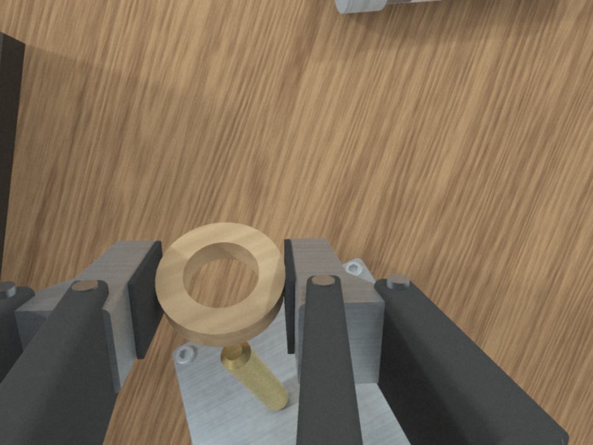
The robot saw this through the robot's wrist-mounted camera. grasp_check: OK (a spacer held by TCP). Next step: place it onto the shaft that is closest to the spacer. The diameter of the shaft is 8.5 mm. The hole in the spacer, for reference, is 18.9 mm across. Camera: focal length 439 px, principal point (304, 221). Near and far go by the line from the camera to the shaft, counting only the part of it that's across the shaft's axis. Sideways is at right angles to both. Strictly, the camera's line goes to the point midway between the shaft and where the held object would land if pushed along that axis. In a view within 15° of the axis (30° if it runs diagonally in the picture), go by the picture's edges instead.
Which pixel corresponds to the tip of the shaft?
(233, 351)

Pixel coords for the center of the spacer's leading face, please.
(224, 289)

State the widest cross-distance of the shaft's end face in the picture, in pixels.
19

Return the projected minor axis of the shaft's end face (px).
16

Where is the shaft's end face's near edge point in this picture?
(238, 357)

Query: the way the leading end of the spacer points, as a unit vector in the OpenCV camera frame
[-0.05, 0.60, 0.79]

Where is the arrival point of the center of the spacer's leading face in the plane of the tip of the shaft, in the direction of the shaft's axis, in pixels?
(235, 304)

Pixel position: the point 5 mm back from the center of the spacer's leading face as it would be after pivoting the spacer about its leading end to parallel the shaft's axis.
(217, 279)

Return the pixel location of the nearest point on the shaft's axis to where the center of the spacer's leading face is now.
(220, 337)

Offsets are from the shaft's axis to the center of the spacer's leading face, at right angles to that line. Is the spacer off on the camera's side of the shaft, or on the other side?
the other side

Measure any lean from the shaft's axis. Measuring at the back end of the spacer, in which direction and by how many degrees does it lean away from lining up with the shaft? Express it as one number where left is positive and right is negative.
-12°

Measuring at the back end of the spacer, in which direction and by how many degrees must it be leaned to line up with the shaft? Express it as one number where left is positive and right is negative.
+12°

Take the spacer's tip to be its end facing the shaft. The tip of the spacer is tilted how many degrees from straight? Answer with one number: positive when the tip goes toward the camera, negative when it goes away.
-11°

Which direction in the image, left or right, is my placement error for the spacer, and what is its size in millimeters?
Right, 8 mm
